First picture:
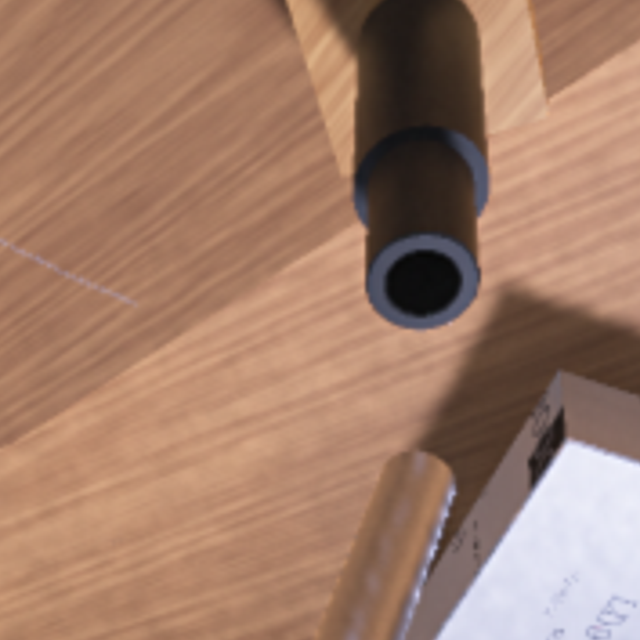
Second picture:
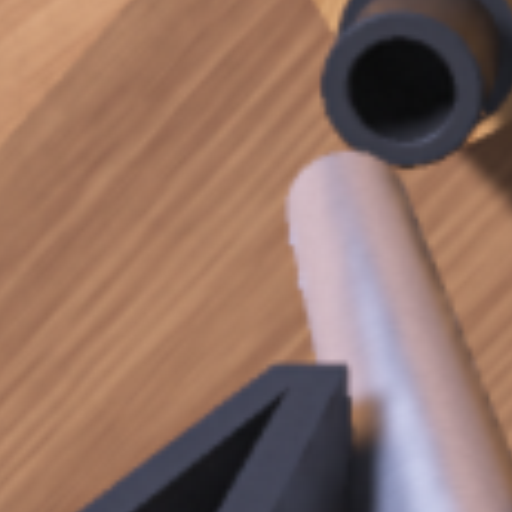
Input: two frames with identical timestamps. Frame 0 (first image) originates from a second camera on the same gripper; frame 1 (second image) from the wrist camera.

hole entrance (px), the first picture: [422, 283]
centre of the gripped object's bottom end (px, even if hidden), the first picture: [418, 479]
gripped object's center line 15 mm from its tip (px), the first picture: [388, 561]
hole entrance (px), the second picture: [402, 91]
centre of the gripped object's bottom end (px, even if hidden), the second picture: [347, 205]
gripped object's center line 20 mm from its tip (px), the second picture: [379, 309]
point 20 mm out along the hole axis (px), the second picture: [369, 143]
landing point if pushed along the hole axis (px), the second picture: [412, 95]
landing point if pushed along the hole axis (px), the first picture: [415, 280]

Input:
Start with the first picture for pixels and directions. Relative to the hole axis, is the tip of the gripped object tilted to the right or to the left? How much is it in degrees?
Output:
12° right

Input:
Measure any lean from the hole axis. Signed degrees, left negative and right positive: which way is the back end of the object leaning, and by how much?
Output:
-12°

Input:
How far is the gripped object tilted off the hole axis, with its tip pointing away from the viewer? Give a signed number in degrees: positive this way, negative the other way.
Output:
7

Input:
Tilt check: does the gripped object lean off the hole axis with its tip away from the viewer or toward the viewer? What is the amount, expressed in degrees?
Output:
7° away

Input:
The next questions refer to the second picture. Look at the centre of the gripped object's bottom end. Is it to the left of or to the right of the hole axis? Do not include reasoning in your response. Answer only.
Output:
right
